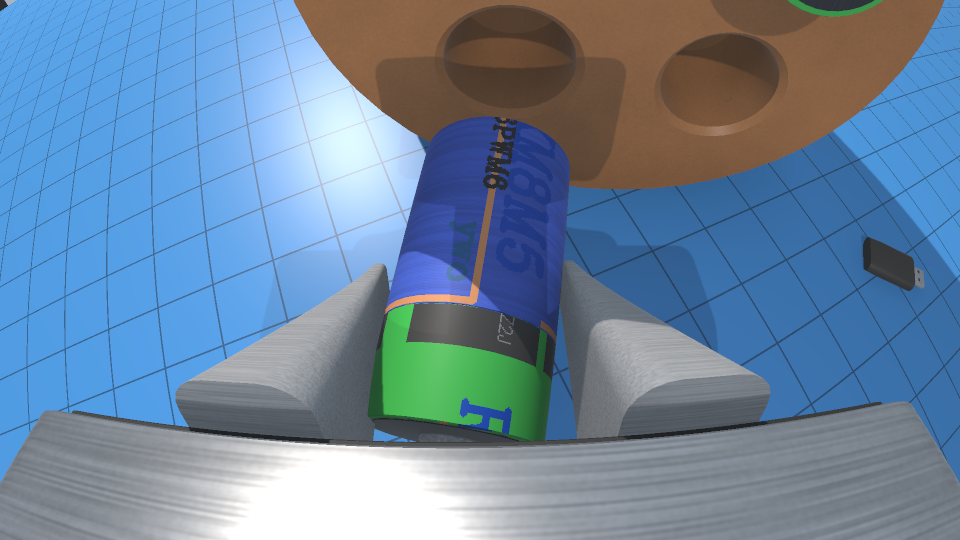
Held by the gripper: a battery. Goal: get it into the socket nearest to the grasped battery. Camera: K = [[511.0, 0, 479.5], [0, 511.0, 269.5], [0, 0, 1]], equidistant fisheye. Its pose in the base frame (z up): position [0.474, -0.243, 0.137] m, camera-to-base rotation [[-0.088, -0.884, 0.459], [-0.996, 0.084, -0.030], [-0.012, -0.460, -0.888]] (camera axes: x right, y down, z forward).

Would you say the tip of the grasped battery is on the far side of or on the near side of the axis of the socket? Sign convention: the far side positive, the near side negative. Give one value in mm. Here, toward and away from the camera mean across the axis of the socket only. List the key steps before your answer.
Tip at (497,166), socket at (509,66)
Gap along the axis ≈ 30.0 mm
Pushed straight in, it lands at (503,79)
Its miss has a component of 13.3 px to the far side
Scale that way ≈ 2.85 px/mm
Offset = 13.3 / 2.85 = 4.7 mm
Final answer: 4.7
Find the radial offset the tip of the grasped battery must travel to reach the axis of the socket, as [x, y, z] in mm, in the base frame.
[-0.2, -1.5, 4.6]
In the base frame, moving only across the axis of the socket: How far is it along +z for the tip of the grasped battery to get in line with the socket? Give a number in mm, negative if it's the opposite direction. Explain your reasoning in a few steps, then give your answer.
Move right ≈ 1.5 mm, along [-0.16, -0.99, -0.02]
Move to the far side ≈ -4.7 mm, along [0.00, 0.02, -1.00]
z: 1.5 × -0.02 + -4.7 × -1.0 = 4.7 mm
Final answer: 4.7
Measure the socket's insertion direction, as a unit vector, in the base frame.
[0.99, -0.16, 0.00]
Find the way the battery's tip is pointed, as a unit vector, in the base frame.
[0.97, -0.24, 0.00]
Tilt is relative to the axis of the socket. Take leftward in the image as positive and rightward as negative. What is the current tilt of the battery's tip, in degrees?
-5°
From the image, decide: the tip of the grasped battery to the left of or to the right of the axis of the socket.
left
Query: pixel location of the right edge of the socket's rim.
(576,71)
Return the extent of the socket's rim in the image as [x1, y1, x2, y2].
[442, 11, 577, 113]
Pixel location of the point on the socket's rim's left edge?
(442,63)
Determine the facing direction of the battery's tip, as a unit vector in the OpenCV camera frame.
[0.15, -0.88, 0.45]
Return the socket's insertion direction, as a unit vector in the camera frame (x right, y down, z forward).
[0.07, -0.89, 0.46]
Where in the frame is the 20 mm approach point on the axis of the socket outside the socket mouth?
(506,121)
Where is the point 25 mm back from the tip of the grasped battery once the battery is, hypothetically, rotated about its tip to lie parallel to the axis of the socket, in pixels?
(491,262)
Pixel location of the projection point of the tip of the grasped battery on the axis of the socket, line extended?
(505,153)
